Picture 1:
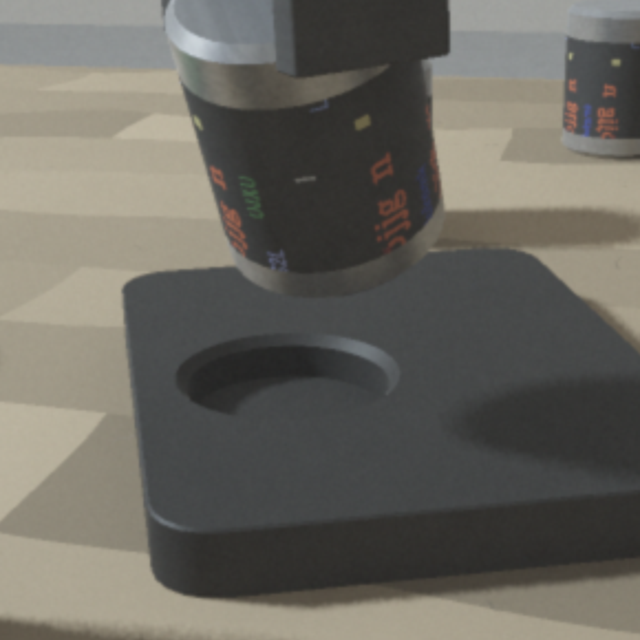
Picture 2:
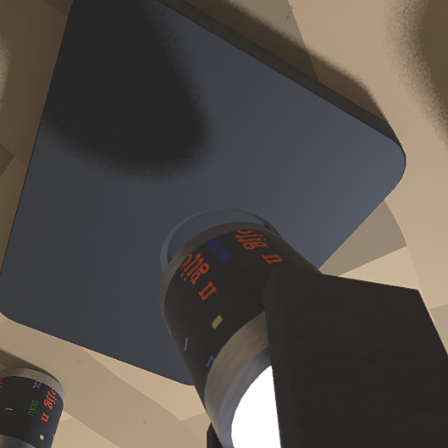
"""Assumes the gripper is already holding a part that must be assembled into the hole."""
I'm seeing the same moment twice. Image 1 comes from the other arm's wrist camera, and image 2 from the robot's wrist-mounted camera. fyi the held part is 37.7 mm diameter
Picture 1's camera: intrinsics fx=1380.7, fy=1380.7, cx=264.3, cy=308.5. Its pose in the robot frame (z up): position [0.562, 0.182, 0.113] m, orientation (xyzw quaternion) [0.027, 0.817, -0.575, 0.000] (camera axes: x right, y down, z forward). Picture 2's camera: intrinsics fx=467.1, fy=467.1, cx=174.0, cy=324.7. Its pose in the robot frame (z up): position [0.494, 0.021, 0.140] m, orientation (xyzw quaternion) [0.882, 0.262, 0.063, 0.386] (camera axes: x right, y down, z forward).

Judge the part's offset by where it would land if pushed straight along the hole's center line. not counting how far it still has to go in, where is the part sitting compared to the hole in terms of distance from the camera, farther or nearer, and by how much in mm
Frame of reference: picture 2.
nearer, 17.2 mm
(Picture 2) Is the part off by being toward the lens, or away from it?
Toward the lens, 17.2 mm.
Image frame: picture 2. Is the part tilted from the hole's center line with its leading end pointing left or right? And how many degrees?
left, 20.9°
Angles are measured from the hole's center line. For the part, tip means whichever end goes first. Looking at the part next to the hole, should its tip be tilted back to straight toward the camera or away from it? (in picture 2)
Its tip should be tilted back toward the camera.
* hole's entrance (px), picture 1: (287, 373)
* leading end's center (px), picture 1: (338, 233)
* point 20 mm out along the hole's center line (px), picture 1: (284, 273)
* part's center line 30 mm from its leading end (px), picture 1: (305, 88)
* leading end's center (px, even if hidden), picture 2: (225, 286)
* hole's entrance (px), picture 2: (222, 263)
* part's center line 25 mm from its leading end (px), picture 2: (264, 337)
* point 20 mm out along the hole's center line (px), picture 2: (221, 302)
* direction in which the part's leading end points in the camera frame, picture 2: [-0.26, -0.54, 0.80]
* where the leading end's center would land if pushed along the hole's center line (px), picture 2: (227, 219)
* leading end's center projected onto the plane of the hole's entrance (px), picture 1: (340, 401)
